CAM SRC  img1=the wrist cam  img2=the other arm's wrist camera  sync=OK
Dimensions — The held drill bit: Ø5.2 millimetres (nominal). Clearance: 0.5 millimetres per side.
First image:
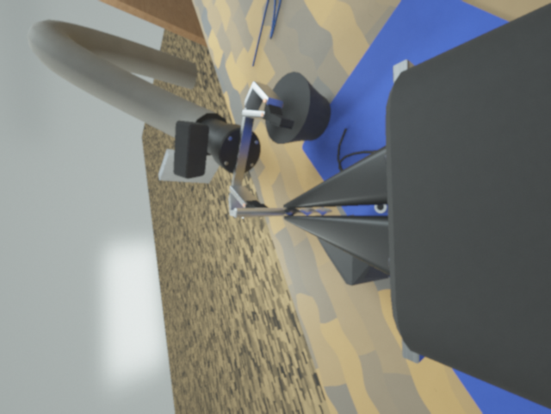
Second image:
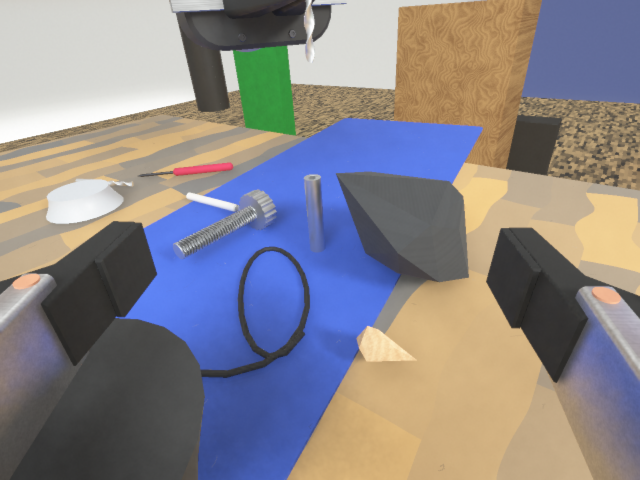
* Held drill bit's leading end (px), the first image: (329, 211)
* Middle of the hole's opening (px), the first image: (380, 206)
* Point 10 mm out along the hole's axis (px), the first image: (374, 206)
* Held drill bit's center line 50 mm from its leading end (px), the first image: (266, 212)
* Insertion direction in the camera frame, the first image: [0.79, 0.00, 0.62]
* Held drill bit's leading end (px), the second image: (310, 61)
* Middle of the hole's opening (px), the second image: (312, 177)
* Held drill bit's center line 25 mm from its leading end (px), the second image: (308, 4)
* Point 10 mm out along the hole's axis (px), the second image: (311, 161)
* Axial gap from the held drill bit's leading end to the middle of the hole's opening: 63.8 mm
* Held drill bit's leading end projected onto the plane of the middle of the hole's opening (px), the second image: (318, 177)
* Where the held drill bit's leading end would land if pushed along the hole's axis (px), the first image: (377, 210)

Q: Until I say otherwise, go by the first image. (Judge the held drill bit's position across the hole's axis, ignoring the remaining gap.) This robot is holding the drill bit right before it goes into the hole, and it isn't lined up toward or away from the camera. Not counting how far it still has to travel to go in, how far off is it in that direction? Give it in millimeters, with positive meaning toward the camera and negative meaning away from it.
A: -2.7 mm

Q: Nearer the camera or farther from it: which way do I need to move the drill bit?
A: Nearer the camera.

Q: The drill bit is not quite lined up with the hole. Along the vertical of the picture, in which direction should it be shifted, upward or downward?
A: Upward

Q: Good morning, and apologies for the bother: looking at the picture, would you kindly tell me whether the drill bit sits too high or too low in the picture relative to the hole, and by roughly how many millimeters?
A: Too low, by 2.8 mm

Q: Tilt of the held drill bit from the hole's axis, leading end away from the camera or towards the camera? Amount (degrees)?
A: Towards, 7.5 degrees

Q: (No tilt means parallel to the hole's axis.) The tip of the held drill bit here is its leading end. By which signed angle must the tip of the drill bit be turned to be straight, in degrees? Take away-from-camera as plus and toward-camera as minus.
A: +7.5°
